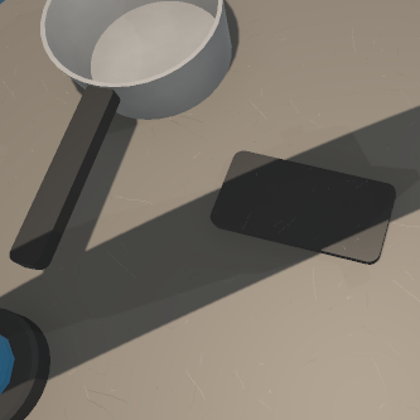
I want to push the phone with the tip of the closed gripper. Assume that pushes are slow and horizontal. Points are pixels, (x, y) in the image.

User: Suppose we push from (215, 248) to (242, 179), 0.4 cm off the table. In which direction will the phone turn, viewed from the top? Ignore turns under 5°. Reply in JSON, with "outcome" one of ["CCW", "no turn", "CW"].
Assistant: {"outcome": "CW"}
